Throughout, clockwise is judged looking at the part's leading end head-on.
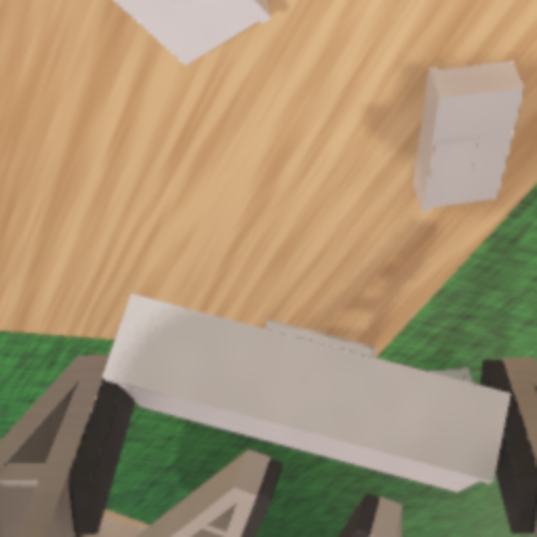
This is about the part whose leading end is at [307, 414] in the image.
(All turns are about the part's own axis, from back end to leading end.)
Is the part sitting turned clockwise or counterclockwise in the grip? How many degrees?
counterclockwise, 14.6°

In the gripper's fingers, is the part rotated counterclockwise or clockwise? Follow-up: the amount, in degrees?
counterclockwise, 14.6°
